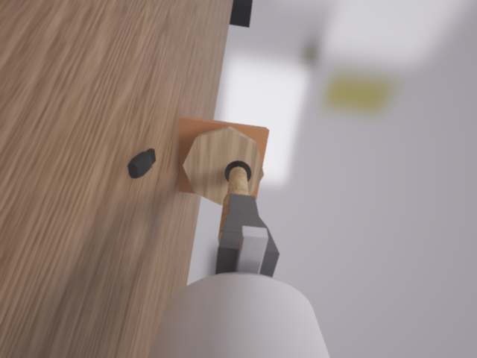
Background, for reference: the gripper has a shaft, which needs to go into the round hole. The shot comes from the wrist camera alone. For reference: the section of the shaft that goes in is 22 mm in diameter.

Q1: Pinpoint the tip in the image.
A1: (238, 174)
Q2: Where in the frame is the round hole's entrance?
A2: (238, 174)
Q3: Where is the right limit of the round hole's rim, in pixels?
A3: (246, 174)
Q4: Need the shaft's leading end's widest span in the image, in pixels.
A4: 17
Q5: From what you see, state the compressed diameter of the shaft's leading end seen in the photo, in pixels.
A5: 15
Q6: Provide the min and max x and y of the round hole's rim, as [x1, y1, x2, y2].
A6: [229, 165, 246, 181]
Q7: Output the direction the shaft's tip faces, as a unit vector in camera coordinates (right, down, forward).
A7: [0.00, -0.43, 0.90]
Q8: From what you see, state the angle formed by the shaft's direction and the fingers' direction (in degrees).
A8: 0
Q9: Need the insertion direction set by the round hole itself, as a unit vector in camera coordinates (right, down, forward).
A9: [0.00, -0.39, 0.92]
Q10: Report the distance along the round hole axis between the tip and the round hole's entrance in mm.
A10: Can't tell exactly at this size: probably 0 to 6 mm. A closer look would settle it.
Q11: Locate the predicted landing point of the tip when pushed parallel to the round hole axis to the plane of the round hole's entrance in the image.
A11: (238, 174)
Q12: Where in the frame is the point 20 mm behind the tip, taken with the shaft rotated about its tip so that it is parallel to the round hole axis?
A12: (237, 180)
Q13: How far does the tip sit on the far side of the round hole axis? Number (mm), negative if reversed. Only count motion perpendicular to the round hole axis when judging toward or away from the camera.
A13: 0.0
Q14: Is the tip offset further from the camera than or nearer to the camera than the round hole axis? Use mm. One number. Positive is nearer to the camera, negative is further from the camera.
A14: 0.0
